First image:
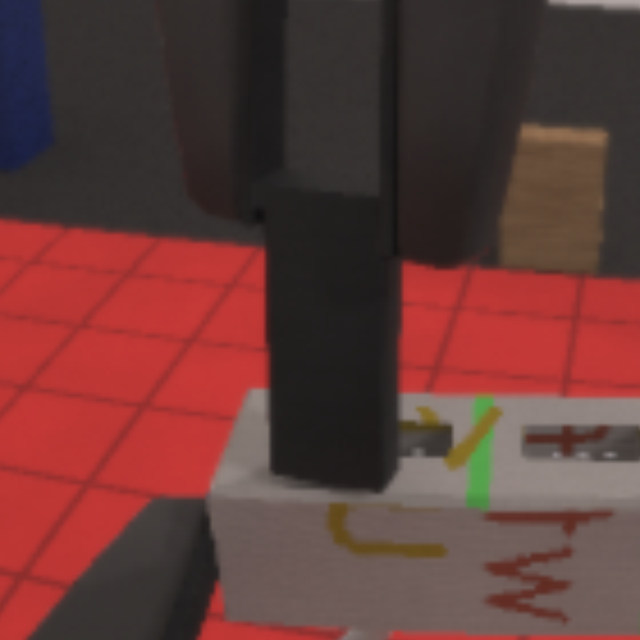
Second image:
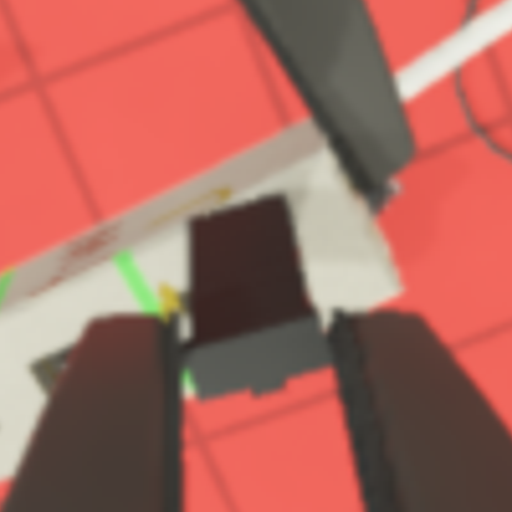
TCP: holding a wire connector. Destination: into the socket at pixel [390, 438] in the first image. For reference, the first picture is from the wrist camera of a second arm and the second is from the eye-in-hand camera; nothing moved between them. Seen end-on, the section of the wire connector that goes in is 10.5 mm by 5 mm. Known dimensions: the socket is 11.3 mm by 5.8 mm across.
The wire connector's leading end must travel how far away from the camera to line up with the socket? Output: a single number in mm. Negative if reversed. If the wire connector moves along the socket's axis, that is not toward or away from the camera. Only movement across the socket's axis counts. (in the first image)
5.8

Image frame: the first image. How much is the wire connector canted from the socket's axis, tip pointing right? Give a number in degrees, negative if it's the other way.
-3

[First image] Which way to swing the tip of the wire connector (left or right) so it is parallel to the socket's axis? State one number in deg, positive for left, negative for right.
-3

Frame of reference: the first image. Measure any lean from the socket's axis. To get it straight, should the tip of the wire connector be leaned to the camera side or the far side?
Lean it 7° to the far side.

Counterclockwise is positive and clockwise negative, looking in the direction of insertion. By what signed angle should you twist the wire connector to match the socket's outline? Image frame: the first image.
+12°

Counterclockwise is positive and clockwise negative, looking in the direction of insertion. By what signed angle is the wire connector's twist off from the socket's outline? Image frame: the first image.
-12°

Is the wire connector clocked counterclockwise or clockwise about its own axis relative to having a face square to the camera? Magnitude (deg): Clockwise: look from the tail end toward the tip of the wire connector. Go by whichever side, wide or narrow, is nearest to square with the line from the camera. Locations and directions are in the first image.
21° clockwise

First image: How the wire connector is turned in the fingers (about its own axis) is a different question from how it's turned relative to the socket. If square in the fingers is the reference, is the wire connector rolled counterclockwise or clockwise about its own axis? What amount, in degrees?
17° counterclockwise
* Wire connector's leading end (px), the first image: [334, 473]
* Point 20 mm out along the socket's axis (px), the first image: [382, 242]
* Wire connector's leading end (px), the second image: [241, 224]
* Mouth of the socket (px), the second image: [234, 293]
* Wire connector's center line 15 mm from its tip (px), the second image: [250, 295]
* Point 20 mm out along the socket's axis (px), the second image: [237, 373]
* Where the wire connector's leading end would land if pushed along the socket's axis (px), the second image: [241, 222]
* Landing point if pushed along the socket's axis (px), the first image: [335, 478]
